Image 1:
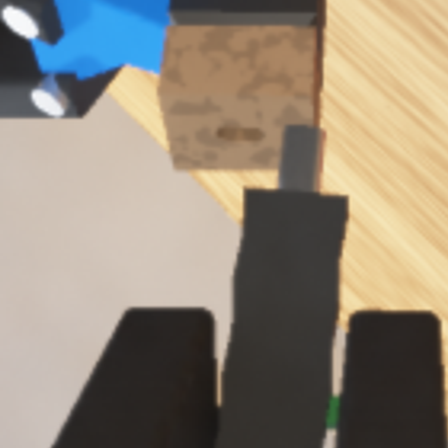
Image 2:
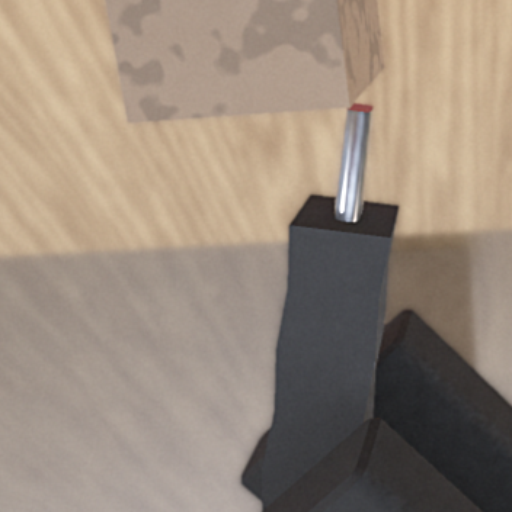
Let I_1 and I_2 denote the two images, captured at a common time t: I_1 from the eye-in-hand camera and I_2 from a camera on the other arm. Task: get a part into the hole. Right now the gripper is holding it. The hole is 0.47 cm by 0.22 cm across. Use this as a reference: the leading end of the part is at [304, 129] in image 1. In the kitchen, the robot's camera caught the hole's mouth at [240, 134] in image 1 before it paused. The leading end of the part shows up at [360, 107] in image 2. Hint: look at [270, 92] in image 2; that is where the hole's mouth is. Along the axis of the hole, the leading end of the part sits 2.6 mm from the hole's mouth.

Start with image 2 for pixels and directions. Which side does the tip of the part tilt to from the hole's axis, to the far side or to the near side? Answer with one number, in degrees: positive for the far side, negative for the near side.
1
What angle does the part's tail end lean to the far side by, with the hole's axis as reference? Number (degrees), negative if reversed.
-1
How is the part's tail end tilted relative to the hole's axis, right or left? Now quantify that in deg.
left, 13°
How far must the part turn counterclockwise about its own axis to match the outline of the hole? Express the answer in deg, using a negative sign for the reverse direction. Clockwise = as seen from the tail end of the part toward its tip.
3
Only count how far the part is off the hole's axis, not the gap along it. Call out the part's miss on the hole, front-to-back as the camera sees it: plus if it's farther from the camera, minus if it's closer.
+5.8 mm
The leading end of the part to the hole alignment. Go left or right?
left
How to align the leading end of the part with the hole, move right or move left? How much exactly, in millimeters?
left, 5.7 mm
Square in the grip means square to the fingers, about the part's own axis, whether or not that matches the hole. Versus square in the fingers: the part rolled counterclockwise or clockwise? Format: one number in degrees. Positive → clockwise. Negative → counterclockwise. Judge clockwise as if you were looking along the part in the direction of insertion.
3
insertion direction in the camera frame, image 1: [0.01, -0.84, 0.54]
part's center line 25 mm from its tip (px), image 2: [322, 430]
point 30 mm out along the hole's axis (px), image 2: [330, 504]
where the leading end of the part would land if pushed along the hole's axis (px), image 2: [356, 71]
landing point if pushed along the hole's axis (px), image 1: [305, 108]
